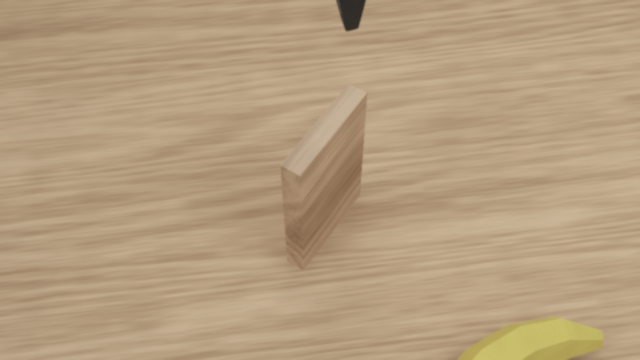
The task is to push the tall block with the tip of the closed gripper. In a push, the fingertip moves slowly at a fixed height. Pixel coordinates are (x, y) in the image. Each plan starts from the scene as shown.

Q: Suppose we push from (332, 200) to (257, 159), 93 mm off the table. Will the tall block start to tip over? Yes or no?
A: Yes

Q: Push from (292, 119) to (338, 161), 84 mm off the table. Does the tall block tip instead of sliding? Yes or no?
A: Yes
